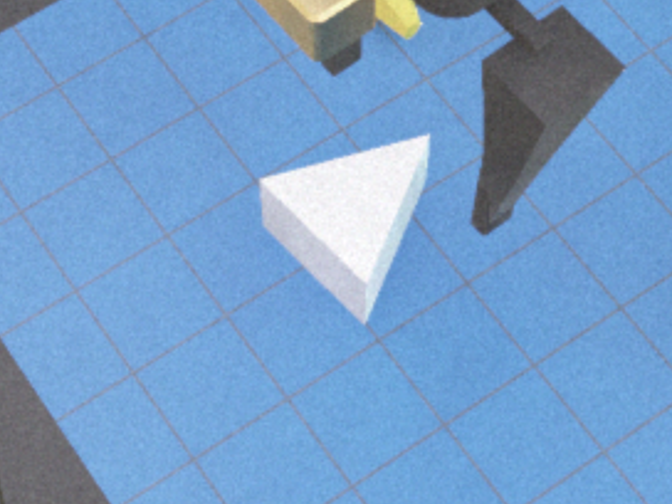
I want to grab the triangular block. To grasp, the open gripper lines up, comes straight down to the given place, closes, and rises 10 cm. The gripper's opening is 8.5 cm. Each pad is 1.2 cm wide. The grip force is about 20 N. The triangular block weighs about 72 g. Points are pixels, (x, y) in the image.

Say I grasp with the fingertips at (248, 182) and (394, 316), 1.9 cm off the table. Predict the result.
It's held firmly, and lifts cleanly.
